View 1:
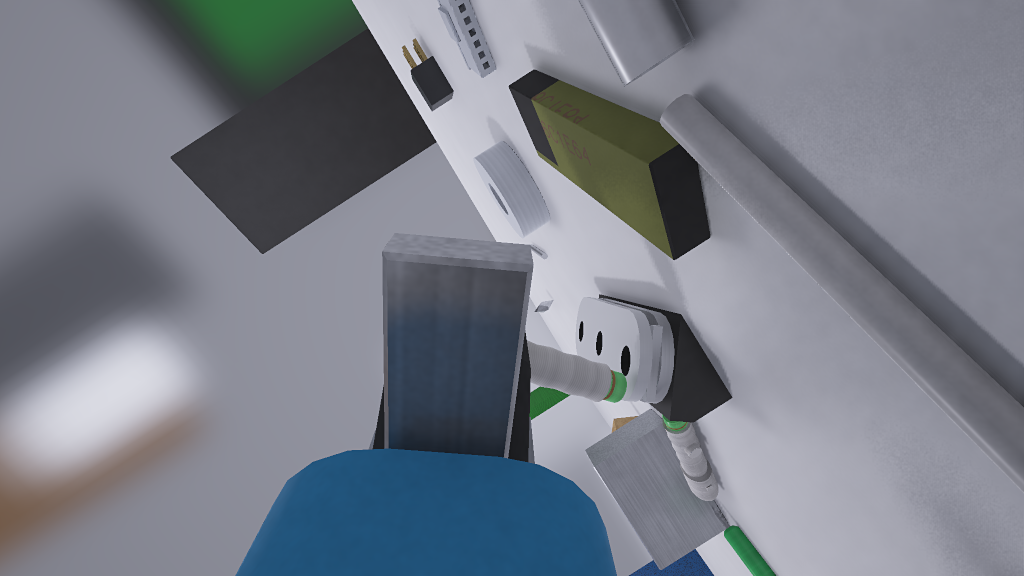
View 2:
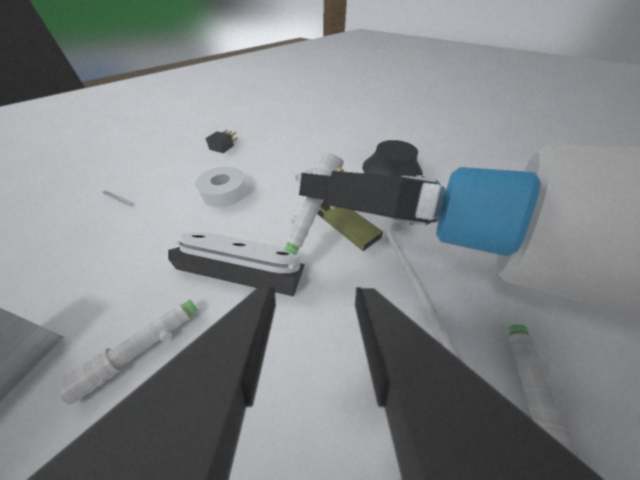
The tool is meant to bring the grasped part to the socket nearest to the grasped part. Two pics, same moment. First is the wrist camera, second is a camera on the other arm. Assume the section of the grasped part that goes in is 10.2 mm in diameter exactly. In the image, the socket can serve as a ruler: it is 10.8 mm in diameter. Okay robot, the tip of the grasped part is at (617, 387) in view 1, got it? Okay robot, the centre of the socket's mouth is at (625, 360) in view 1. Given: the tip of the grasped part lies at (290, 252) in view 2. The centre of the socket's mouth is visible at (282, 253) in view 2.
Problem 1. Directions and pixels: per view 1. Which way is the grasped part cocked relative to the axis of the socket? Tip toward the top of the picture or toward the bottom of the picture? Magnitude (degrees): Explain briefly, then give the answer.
Tip at (617, 387)
30 mm back along its center line: (538, 364)
If it were straight, that would be at (528, 380)
The difference has a component of 17.3 px toward the top of the picture
At about 3.12 px/mm, that's 17.3 / 3.12 = 5.5 mm
Its tail end leans asin(5.5 / 30) = 11° that way, so its tip points toward the bottom of the picture
Answer: 11 degrees down
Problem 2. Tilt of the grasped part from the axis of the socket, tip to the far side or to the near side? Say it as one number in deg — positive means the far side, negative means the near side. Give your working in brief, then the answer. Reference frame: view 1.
If it were straight, the grasped part would be seen about 73° from end-on
It's seen about 56° from end-on
Its tail end leans 73 - 56 = 17° to the near side, so its tip points to the far side
Answer: 17
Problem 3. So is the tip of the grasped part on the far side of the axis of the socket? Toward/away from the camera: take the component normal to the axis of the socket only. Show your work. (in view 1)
View 1: tip at (617, 387), socket at (625, 360)
View 2: tip at (290, 252), socket at (282, 253)
Let g be the gap along the axis, d the offset away from view 1's camera, and s the offset downward in view 1
s ≈ 9.3 mm
In view 1 it looks 2.0 mm out along the axis: 0.95 g + 0.3 d - 0.01 s = 2.0
In view 2 it looks 5.4 mm across the axis (right is positive): -1.0 d - 0.09 s = 5.4
Solving: g = 4.2 mm, d = -6.2 mm
Answer: no
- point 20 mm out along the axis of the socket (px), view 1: (569, 356)
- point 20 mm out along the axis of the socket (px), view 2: (285, 228)
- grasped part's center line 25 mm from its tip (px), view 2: (304, 221)
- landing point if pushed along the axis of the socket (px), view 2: (289, 257)
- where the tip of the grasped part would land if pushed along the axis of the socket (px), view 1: (630, 388)
